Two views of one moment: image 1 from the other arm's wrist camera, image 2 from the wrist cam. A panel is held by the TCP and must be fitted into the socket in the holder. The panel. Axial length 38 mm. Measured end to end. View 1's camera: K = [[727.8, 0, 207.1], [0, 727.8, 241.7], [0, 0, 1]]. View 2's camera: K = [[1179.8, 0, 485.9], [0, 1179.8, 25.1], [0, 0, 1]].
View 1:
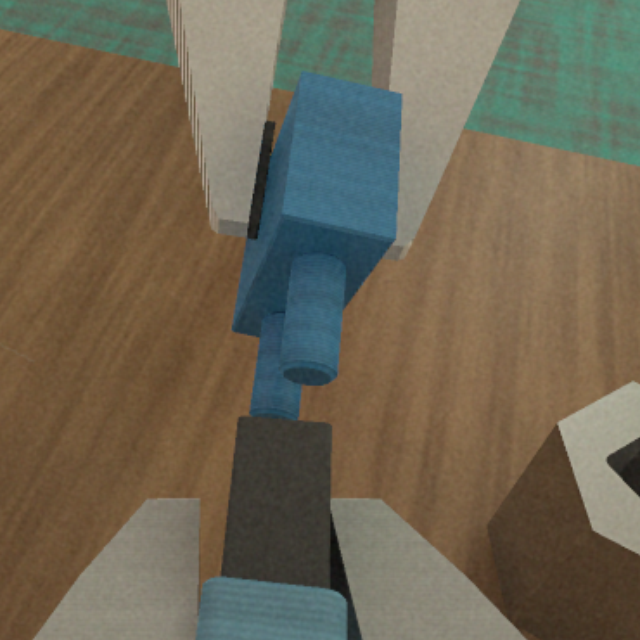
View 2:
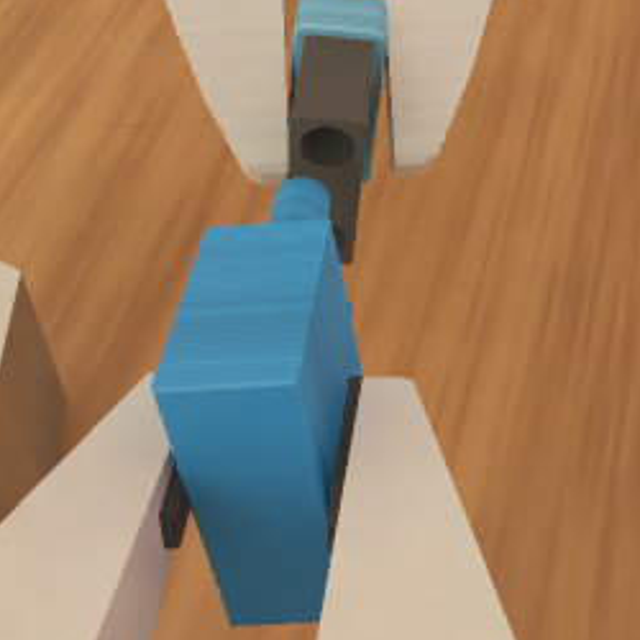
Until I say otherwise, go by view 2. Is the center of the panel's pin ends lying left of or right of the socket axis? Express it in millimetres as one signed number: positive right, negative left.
0.0
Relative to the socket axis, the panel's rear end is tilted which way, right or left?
left
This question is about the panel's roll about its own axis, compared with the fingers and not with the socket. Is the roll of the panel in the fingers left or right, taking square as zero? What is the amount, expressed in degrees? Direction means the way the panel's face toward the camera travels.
left, 7.2°
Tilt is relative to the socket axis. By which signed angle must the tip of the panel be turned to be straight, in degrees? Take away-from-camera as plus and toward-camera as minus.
-9.5°
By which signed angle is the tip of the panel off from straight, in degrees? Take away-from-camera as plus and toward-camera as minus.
+9.5°
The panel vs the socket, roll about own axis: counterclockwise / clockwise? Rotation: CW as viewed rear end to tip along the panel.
counterclockwise
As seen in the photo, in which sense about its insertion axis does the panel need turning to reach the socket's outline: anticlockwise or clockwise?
clockwise
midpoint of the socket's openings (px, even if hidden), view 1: [283, 475]
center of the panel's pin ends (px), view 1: [288, 400]
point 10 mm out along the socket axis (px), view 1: [288, 399]
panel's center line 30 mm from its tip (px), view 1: [311, 204]
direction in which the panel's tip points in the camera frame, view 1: [-0.17, 0.85, -0.51]
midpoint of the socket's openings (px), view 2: [323, 195]
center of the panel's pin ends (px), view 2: [316, 253]
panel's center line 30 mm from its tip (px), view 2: [275, 445]
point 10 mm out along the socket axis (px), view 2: [316, 254]
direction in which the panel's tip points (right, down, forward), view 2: [0.01, -0.49, 0.87]
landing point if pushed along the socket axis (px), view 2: [323, 195]
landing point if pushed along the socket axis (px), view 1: [284, 476]
